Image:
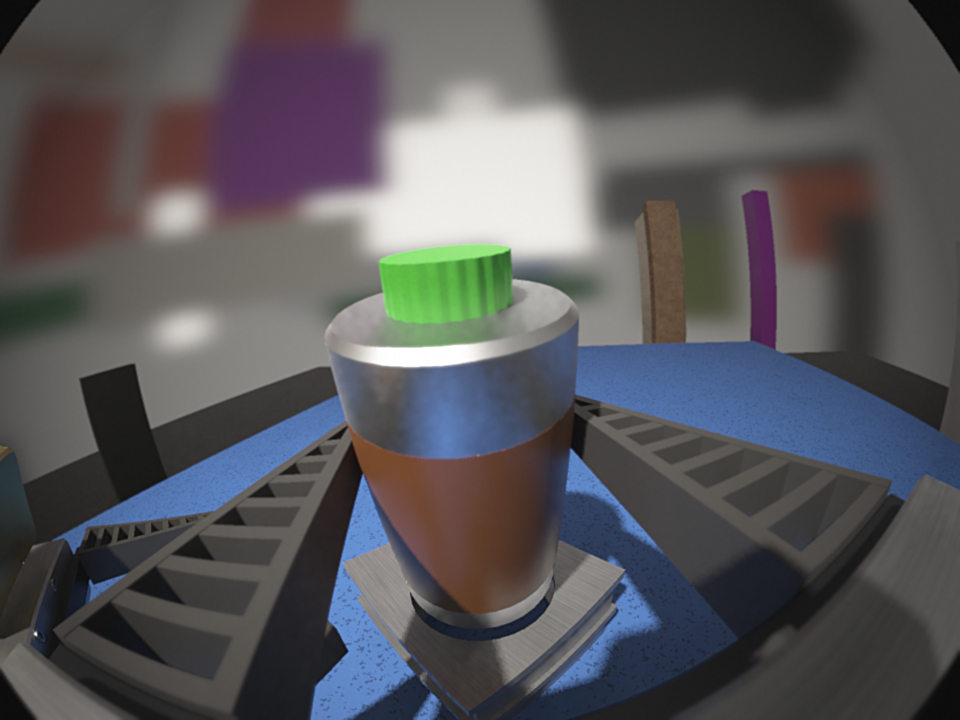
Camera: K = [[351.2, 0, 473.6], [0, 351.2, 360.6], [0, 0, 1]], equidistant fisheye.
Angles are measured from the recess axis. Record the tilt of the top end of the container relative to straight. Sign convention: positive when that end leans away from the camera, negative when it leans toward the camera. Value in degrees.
-14°

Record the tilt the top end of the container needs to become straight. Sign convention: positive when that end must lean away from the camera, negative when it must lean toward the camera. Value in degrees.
14°

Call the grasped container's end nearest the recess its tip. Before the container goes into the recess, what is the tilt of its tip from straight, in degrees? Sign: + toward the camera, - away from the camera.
-14°

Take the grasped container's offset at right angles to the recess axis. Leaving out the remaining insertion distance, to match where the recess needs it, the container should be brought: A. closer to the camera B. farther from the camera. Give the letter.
A

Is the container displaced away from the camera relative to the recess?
Yes

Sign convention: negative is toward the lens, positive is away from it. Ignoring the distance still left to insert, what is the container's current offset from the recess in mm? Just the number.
1.5
